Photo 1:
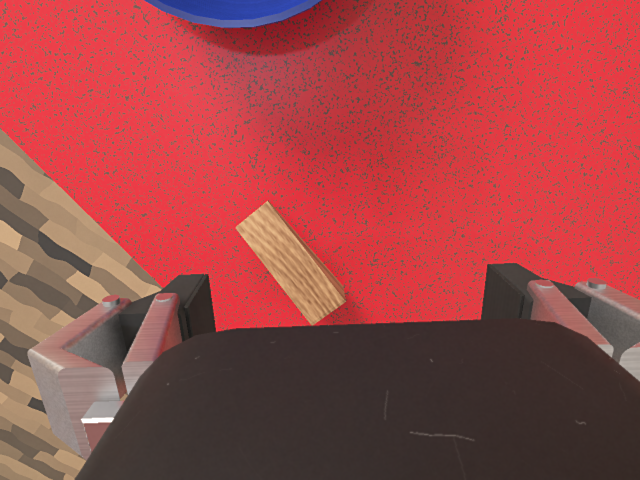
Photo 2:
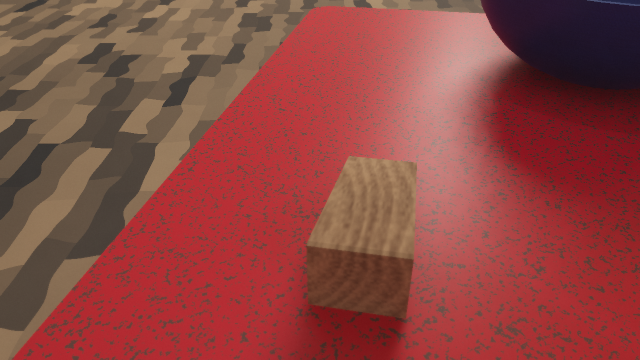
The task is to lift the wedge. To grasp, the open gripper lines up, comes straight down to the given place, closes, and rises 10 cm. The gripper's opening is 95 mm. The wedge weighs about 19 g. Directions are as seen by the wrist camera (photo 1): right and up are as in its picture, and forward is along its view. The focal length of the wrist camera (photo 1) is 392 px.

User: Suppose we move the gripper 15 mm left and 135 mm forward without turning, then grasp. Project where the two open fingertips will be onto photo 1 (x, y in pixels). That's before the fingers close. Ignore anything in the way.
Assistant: [243, 272] and [380, 267]

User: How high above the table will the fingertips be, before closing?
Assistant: 6 mm

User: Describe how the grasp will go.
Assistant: It's held firmly, and lifts cleanly.
